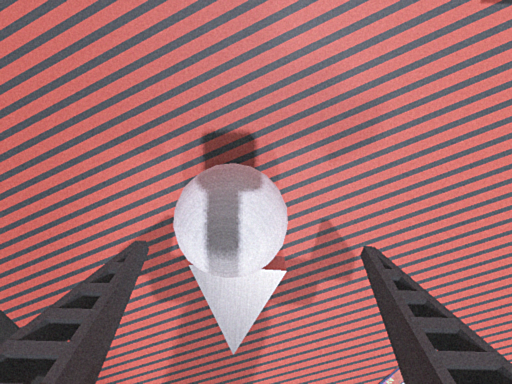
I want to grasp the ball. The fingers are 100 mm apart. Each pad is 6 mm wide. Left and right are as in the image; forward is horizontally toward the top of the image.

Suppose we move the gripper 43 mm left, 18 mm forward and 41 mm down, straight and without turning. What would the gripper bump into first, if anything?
The ball

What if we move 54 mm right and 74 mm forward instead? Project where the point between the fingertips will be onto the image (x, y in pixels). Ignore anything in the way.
(408, 70)

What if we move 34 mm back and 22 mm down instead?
(255, 273)
